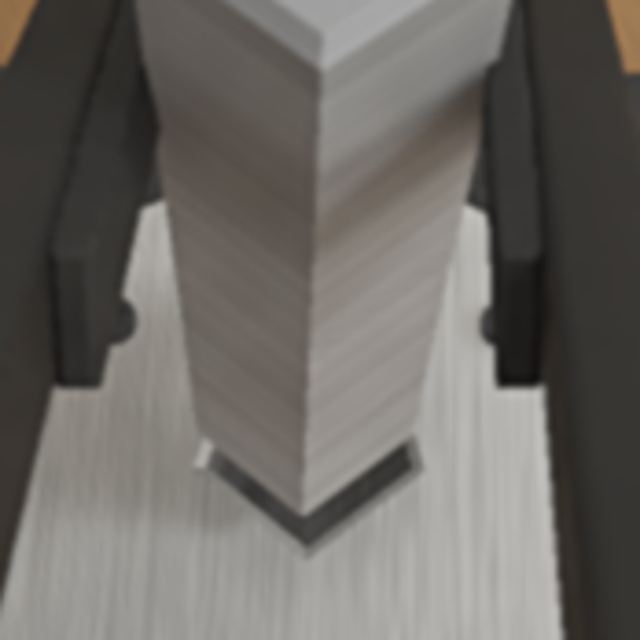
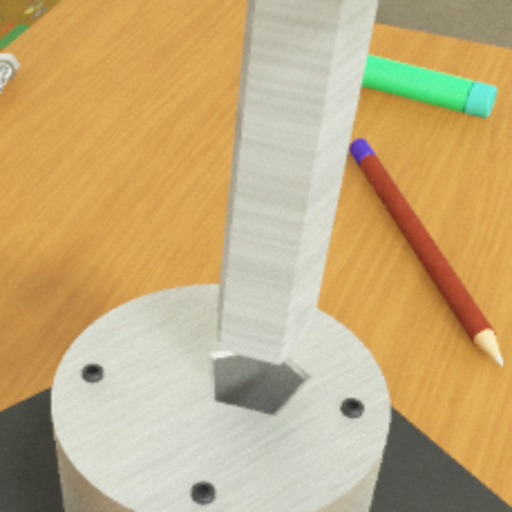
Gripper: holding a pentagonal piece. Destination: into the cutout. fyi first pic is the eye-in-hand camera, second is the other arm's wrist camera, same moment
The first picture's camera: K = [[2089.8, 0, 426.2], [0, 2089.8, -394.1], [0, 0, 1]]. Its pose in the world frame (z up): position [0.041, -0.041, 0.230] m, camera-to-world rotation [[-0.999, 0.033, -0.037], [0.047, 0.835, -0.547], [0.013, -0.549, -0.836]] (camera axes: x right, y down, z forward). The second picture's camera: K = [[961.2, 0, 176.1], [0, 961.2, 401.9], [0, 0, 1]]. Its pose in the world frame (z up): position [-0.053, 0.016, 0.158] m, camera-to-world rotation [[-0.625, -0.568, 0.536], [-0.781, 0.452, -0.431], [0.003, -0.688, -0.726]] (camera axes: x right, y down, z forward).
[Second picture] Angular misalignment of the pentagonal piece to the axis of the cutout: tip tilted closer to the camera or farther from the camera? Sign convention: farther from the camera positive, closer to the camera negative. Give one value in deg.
1.3
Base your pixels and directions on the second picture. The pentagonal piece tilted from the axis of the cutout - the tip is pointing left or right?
left
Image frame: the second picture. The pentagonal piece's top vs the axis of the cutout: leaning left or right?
right
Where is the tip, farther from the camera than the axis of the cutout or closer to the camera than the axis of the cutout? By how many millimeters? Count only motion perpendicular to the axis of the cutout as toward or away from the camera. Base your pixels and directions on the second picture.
farther, 0.1 mm
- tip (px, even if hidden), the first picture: (306, 399)
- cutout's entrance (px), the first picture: (310, 429)
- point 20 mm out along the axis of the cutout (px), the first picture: (303, 380)
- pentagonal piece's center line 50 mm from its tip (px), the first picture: (312, 231)
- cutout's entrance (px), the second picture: (255, 376)
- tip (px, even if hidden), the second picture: (259, 333)
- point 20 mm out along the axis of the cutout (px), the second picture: (261, 304)
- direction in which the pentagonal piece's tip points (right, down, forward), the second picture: [-0.04, 0.67, 0.74]
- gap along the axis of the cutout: 12.3 mm
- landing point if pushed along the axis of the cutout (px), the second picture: (255, 376)
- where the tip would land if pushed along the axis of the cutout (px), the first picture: (310, 428)
